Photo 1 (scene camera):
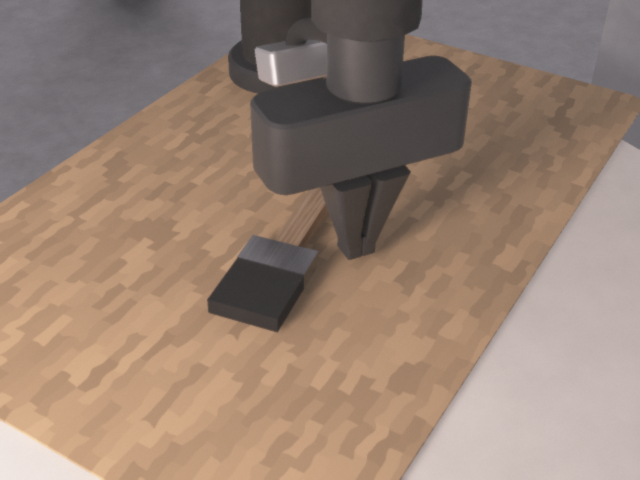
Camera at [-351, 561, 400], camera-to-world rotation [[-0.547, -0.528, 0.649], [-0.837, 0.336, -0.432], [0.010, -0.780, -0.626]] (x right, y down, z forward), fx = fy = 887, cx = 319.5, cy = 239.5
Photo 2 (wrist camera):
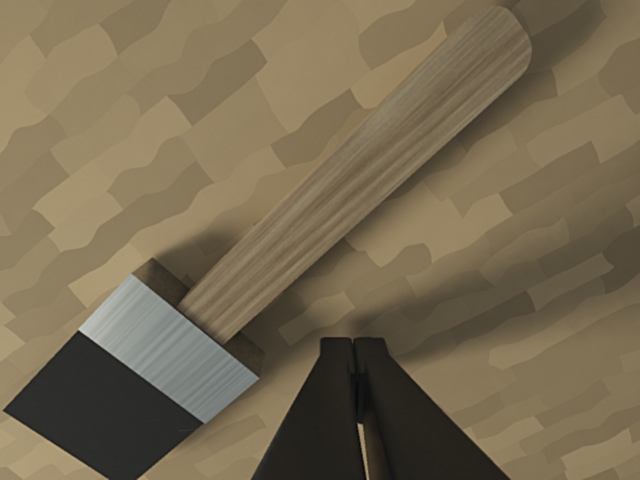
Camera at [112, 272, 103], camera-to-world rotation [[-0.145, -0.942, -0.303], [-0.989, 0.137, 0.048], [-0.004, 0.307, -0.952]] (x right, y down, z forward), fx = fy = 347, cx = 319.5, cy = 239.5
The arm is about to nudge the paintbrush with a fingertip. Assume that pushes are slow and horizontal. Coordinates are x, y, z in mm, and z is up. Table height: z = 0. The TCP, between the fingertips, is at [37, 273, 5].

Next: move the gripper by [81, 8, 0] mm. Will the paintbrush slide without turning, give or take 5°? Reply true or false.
false

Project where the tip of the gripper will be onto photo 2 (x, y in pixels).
[284, 109]
